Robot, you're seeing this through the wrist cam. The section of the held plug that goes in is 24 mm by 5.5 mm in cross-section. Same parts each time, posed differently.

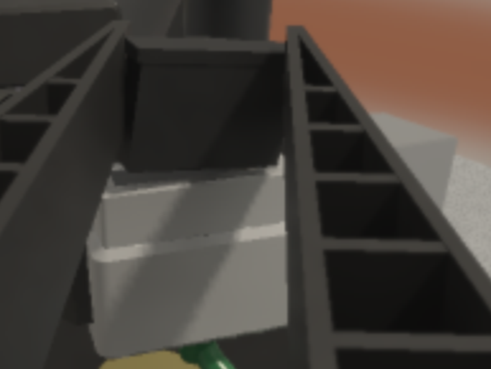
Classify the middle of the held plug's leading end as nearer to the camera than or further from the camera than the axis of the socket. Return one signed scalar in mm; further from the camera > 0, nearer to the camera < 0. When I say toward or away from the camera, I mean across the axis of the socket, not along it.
-3
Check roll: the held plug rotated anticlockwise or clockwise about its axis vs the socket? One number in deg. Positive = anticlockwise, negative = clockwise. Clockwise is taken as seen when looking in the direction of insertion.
8.4
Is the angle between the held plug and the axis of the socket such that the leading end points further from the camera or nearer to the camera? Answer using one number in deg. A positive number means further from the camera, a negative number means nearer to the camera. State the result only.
-0.1
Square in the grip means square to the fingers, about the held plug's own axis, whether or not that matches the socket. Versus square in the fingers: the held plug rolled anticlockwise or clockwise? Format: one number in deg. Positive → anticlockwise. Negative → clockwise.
28.5
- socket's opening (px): (193,168)
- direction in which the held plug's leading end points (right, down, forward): [-0.16, 0.95, 0.27]

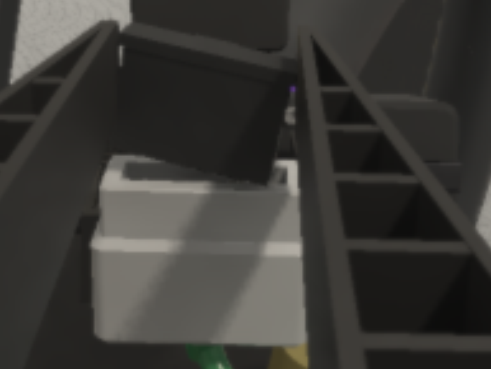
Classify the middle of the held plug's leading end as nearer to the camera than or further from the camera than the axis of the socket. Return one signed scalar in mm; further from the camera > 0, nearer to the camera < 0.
-1
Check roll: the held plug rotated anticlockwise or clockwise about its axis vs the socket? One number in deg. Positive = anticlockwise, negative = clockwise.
-8.5
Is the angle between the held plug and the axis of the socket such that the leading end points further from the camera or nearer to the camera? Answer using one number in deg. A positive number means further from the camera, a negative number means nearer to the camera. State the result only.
0.8
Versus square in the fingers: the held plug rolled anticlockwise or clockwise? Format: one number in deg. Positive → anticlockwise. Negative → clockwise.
-8.5
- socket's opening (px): (205,173)
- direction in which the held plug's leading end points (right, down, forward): [-0.19, 0.92, 0.35]

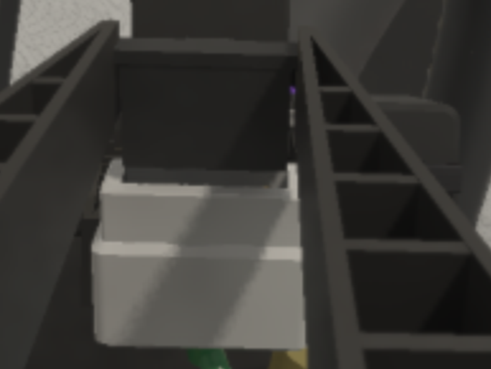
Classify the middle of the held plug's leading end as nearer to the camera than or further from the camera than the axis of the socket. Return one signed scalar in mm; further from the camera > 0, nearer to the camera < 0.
0
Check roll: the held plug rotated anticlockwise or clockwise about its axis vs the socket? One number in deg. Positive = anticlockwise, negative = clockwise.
0.0
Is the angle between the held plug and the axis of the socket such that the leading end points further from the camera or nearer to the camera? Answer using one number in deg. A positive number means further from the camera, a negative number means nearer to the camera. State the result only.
0.0
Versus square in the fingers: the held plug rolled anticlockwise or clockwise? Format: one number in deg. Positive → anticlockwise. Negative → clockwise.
0.0
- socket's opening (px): (206,176)
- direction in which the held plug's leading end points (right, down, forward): [-0.03, 0.94, 0.35]

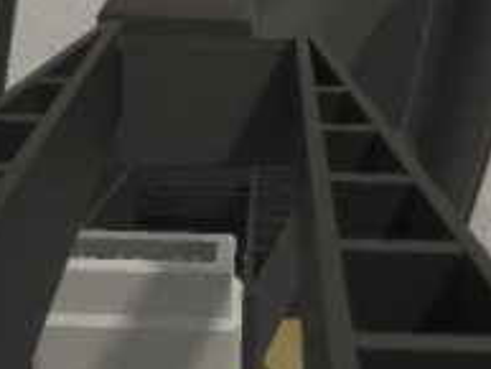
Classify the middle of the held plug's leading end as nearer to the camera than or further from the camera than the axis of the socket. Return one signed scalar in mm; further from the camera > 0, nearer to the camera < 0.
-8
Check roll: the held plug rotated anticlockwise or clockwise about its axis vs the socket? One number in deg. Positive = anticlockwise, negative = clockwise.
9.0
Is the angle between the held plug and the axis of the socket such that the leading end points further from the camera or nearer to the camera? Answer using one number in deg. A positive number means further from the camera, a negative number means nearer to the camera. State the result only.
-20.9
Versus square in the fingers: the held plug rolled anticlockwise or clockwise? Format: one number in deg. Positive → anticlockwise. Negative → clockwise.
8.8
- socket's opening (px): (138,249)
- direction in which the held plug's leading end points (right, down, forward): [-0.01, 1.00, 0.01]

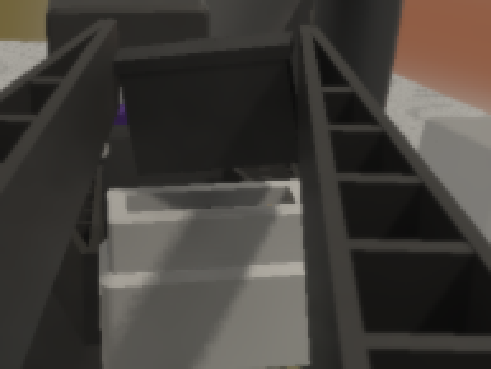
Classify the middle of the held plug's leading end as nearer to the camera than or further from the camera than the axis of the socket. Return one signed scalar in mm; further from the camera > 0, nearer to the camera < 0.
2
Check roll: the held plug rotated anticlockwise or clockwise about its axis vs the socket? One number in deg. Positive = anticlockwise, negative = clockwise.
-16.2
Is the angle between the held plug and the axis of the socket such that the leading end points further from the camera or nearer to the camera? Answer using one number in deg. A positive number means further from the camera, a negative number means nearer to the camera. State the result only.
1.6
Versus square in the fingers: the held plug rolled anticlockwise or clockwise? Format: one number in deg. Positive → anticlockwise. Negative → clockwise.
-5.8
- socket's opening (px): (210,198)
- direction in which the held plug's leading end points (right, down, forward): [0.13, 0.93, 0.34]
